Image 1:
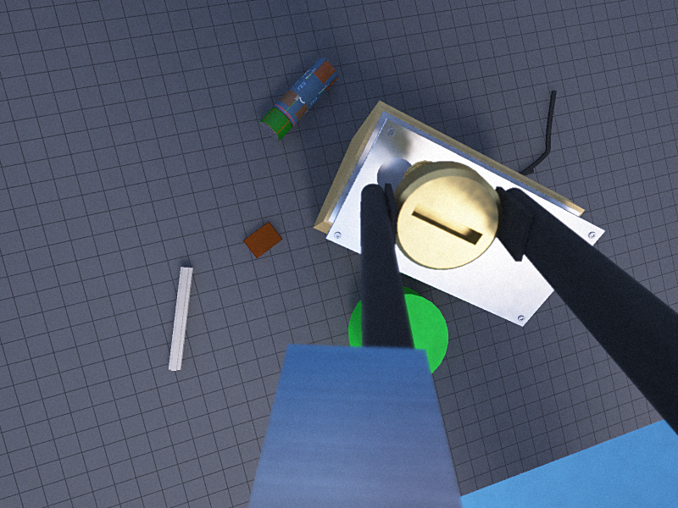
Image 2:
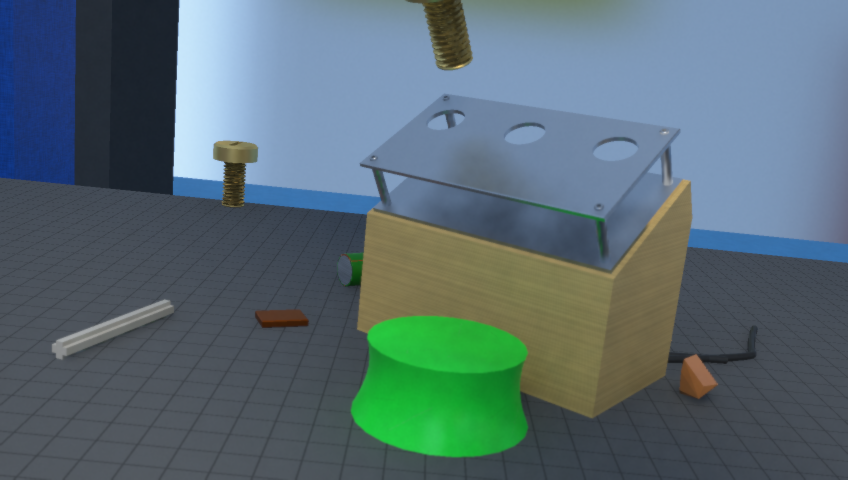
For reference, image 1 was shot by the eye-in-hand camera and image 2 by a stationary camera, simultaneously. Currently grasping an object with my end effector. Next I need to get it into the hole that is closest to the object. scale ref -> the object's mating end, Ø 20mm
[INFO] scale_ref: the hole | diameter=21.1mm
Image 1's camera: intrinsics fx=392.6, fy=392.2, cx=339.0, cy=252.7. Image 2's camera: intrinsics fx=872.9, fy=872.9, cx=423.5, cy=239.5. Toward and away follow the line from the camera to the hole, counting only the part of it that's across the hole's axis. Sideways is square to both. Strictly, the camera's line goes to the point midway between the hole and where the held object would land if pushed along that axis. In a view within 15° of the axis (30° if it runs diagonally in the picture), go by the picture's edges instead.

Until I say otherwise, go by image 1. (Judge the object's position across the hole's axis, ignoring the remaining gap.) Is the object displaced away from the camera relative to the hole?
No
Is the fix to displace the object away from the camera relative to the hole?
Yes
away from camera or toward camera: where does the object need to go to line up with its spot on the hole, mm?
away from camera, 1.5 mm
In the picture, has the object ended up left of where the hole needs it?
No
